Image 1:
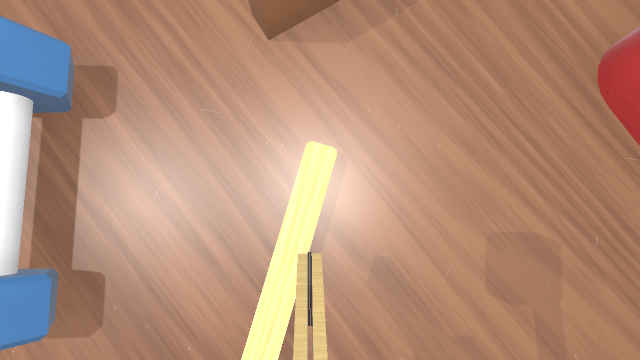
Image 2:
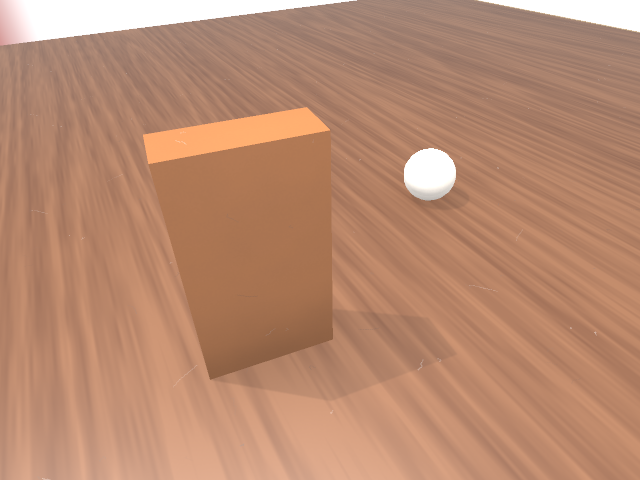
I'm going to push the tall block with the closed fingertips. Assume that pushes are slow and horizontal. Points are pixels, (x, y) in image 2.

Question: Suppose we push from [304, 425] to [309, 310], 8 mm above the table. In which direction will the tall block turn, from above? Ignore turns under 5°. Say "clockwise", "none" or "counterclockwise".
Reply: counterclockwise

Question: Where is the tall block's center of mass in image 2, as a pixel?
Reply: [254, 254]
